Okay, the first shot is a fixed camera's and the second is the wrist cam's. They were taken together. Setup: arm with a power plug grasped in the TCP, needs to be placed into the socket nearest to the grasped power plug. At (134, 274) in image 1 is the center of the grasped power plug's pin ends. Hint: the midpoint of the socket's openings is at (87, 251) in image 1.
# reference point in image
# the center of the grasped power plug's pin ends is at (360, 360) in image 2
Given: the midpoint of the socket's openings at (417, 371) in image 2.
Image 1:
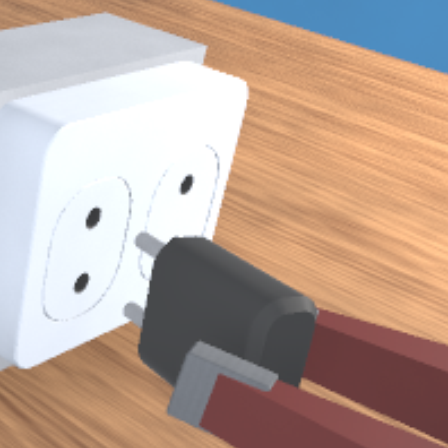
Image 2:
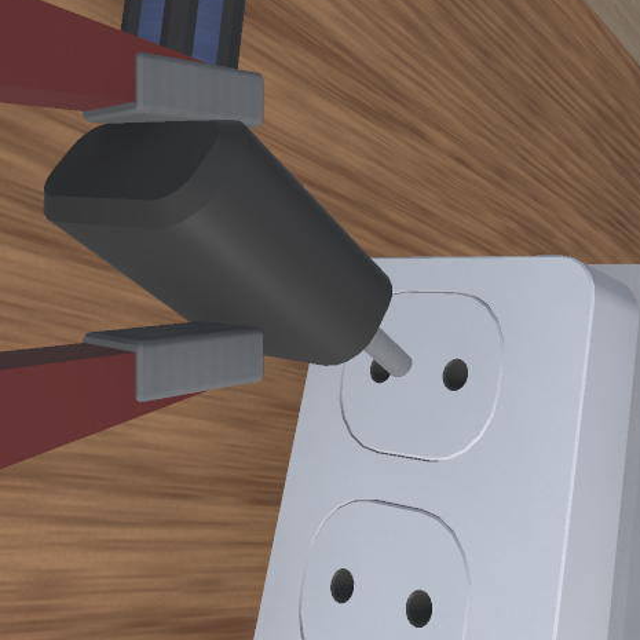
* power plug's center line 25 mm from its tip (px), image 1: (193, 315)
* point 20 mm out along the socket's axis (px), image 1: (148, 282)
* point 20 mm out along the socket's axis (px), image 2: (342, 356)
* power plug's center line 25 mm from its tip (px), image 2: (274, 286)
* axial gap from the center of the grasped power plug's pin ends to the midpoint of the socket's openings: 15.7 mm
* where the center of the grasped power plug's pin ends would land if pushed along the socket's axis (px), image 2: (417, 372)
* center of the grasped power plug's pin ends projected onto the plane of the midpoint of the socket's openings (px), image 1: (87, 250)

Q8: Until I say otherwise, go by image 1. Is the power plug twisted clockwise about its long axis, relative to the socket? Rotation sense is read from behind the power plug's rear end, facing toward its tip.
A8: yes

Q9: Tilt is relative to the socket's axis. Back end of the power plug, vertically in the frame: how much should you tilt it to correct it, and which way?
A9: 5°, up

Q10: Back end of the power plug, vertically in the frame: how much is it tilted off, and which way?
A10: 5°, down

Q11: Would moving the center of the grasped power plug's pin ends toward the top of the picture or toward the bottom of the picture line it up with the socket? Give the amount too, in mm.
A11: 0.2 mm down

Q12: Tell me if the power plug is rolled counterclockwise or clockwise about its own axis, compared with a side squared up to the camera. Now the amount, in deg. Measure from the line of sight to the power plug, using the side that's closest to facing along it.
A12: 33° counterclockwise

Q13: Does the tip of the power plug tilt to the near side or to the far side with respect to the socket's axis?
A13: far side

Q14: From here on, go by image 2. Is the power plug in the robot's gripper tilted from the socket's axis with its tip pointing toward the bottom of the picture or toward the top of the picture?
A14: down

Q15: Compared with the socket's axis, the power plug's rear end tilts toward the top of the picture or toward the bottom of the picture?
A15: up
